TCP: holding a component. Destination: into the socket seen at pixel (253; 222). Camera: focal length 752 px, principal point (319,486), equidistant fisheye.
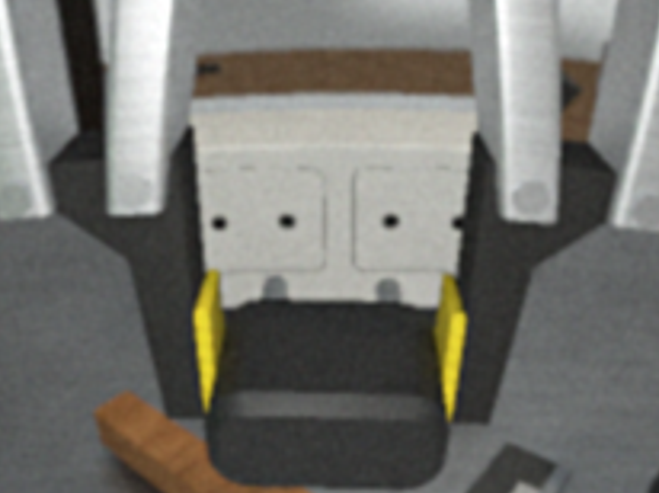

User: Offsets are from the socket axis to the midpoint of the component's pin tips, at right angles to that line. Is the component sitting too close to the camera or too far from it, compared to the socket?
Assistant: Too close
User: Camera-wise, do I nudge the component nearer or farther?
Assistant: farther
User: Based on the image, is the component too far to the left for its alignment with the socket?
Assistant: No
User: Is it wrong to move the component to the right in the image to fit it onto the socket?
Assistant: Yes
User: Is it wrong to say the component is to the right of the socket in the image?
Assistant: No
